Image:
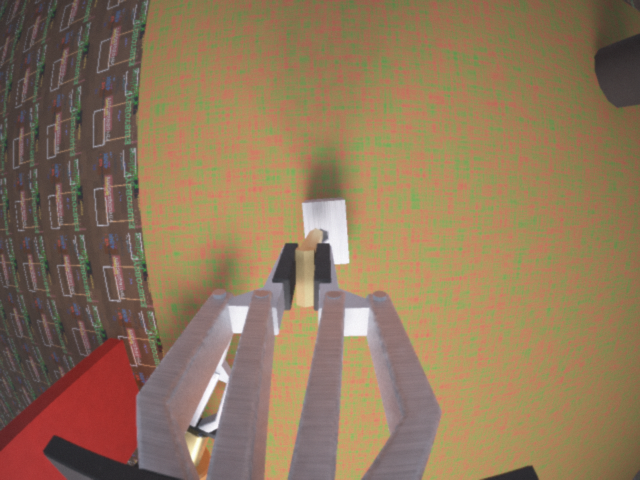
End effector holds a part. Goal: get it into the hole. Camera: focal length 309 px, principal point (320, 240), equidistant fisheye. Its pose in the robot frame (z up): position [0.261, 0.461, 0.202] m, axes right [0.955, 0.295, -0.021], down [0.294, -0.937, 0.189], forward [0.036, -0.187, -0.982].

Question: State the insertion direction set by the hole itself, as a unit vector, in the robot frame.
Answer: [0.00, 0.00, -1.00]
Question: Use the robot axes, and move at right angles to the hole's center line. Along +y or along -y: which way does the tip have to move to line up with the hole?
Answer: -y
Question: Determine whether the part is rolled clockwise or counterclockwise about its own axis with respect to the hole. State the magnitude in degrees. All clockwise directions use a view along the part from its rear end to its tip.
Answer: Clockwise, 4.4°
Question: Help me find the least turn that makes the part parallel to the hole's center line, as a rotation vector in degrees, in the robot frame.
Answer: [-1, 2, 0]
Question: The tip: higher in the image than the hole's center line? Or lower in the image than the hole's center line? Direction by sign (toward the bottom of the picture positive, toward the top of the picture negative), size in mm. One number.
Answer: -3
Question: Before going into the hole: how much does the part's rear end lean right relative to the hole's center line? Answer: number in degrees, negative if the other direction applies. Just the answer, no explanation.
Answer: -2.5
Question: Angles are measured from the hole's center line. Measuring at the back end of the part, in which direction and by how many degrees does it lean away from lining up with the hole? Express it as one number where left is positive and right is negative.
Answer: +2.5°
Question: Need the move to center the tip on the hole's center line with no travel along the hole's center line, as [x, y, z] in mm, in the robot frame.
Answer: [4.0, -1.6, 0.0]
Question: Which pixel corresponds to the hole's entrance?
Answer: (321, 235)
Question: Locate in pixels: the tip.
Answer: (316, 235)
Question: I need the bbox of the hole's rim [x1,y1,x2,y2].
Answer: [314, 229, 327, 242]
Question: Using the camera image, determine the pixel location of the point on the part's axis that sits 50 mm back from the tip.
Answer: (308, 253)
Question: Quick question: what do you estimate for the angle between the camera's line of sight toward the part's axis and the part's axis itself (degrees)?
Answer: 11.2°
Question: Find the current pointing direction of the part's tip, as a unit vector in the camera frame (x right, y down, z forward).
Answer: [0.06, -0.19, 0.98]
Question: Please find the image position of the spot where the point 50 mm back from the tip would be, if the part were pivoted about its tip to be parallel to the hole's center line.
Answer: (312, 252)
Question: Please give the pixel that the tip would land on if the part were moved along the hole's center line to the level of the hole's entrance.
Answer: (316, 231)
